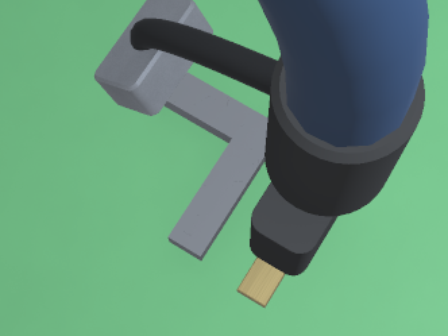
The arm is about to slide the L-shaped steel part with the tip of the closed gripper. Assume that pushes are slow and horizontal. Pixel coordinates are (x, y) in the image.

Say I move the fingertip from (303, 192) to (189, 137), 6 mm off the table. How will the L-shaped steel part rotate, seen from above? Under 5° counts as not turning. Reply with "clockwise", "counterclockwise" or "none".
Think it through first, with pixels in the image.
In the image, it goes mostly left.
The center of mass is at (213, 149).
The push's line passes through the center of mass.
Pushing left, through the center of mass, slides it with almost no turn.
Answer: none
